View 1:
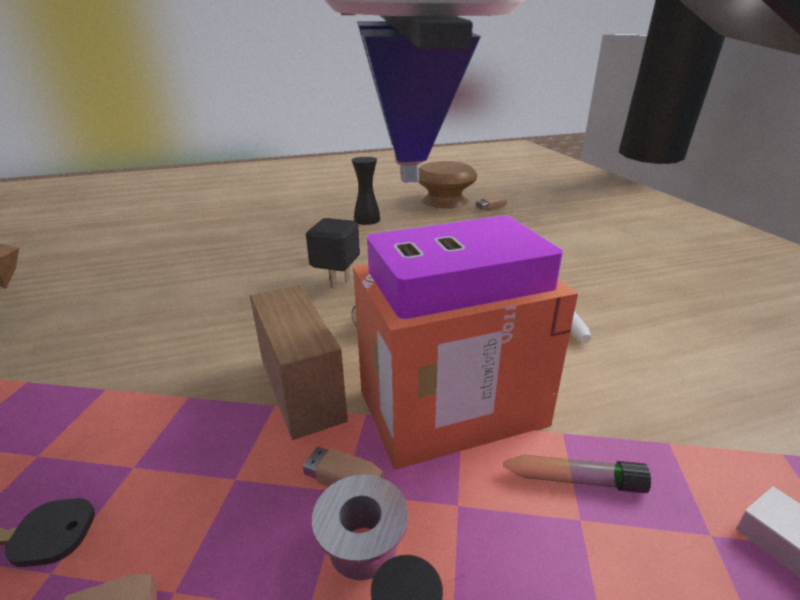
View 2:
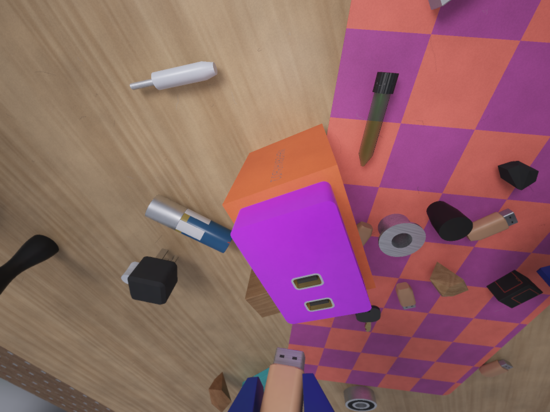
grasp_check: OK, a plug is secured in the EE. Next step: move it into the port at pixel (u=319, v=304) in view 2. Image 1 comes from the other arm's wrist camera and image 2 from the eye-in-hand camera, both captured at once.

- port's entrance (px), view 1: (408, 249)
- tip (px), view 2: (290, 352)
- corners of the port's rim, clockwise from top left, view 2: (305, 302), (329, 298), (333, 306), (309, 310)
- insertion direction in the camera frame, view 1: [0.01, 0.87, 0.50]
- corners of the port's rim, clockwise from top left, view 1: (395, 245), (410, 242), (421, 254), (405, 257)
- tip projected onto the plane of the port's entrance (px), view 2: (292, 303)
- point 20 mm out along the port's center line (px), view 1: (408, 201)
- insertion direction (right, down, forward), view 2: [0.08, -0.53, 0.84]
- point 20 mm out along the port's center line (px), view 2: (322, 345)
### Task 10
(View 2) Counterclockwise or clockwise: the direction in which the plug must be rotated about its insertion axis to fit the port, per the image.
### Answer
counterclockwise
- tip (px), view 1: (409, 180)
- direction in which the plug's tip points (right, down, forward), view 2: [0.22, -0.56, 0.80]
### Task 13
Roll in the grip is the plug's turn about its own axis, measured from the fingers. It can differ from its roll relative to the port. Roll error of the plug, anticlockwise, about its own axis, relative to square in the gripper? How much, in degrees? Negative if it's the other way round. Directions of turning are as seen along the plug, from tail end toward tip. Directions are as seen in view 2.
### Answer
0
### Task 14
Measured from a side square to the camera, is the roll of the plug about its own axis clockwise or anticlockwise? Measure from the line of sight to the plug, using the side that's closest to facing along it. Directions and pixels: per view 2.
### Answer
anticlockwise
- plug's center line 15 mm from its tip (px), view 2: (283, 395)
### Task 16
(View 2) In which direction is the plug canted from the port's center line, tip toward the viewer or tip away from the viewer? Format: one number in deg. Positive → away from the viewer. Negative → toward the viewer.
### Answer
-2
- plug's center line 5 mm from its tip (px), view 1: (409, 167)
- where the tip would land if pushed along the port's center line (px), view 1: (409, 236)
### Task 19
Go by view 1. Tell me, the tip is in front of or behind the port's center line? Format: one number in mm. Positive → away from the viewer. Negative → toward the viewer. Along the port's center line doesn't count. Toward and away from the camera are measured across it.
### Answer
13.7
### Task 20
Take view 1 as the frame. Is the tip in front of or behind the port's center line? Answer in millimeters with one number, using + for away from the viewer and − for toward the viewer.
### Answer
13.7
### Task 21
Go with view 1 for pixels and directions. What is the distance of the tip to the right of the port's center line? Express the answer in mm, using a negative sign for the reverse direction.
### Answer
0.5
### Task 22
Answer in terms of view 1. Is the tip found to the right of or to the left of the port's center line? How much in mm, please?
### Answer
right, 0.5 mm
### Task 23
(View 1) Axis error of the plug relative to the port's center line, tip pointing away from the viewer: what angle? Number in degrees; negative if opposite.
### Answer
-8
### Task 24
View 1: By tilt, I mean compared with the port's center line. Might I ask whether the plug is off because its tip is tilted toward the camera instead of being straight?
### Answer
Yes
